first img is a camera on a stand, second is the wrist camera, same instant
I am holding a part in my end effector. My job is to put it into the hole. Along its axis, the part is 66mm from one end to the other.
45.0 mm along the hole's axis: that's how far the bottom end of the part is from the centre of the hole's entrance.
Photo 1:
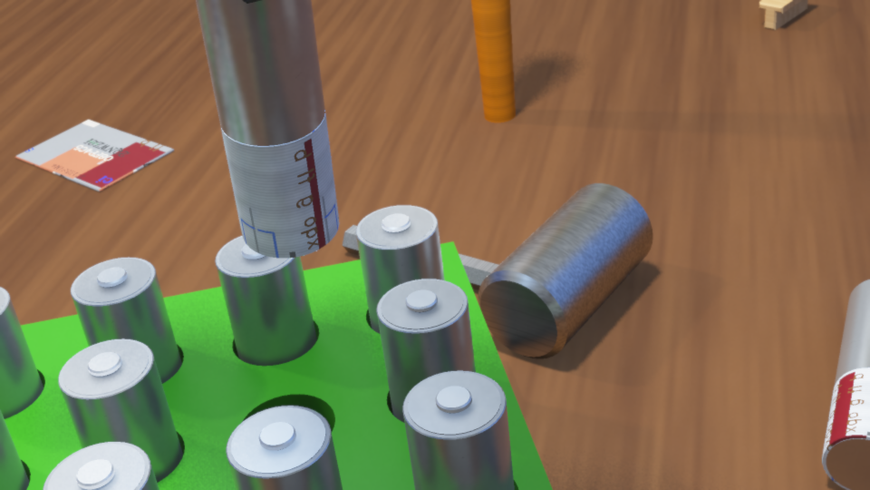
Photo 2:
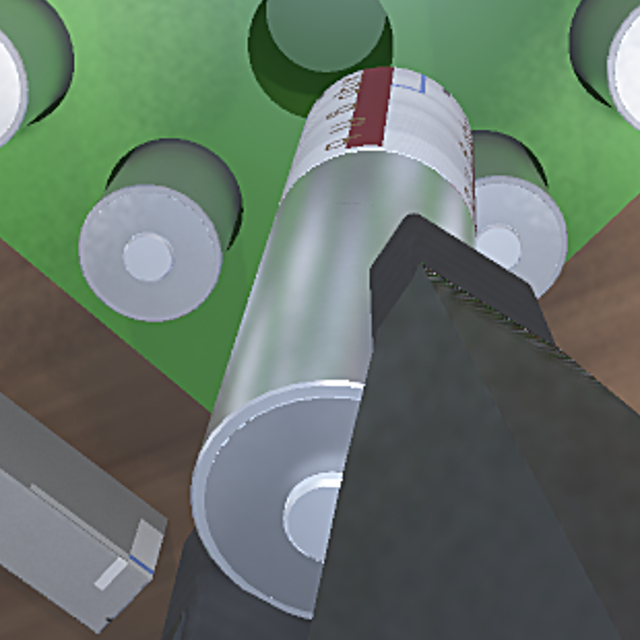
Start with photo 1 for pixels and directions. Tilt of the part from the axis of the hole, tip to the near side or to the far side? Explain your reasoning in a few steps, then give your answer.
If it were straight, the part would be seen about 60° from end-on
It's seen about 52° from end-on
Its back end leans 60 - 52 = 8° to the near side, so its tip points to the far side
Final answer: far side
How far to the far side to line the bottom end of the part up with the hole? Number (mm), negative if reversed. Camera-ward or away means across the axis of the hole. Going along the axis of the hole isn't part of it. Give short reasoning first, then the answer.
Tip at (290, 228), hole at (287, 425)
Gap along the axis ≈ 45.0 mm
Pushed straight in, it lands at (327, 410)
Its miss has a component of 6.0 px to the far side
Scale that way ≈ 3.1 px/mm
Offset = 6.0 / 3.1 = 1.9 mm
Final answer: -1.9
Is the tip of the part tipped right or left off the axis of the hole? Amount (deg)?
left, 2 degrees
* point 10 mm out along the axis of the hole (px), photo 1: (278, 388)
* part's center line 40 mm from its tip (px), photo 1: (260, 41)
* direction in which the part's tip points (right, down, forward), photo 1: [0.04, 0.76, 0.64]
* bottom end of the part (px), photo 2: (387, 151)
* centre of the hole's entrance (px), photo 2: (320, 47)
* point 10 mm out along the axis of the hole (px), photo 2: (319, 58)
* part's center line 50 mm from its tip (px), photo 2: (354, 389)
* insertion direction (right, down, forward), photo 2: [0.00, -0.38, 0.92]
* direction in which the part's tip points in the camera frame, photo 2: [0.07, -0.49, 0.87]
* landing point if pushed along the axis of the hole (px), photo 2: (378, 79)
